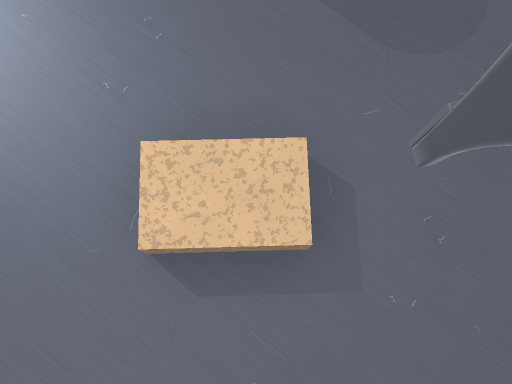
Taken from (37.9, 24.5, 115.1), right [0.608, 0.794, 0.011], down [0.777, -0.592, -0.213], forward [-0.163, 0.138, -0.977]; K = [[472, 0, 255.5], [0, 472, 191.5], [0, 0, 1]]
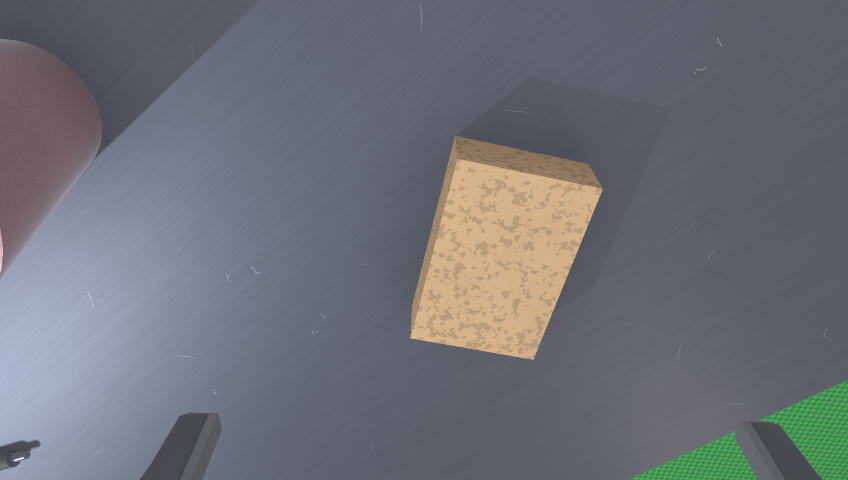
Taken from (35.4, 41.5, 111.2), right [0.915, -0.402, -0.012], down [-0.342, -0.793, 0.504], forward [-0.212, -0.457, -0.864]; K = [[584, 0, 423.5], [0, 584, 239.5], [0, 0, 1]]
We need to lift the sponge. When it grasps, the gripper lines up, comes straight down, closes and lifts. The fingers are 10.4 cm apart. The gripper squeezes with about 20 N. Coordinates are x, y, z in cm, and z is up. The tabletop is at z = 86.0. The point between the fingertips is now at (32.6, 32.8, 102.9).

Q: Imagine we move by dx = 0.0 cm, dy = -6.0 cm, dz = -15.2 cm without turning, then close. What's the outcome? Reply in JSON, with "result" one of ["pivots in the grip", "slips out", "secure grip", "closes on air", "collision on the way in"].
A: {"result": "secure grip"}

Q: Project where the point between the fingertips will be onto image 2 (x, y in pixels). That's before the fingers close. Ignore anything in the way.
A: (502, 257)
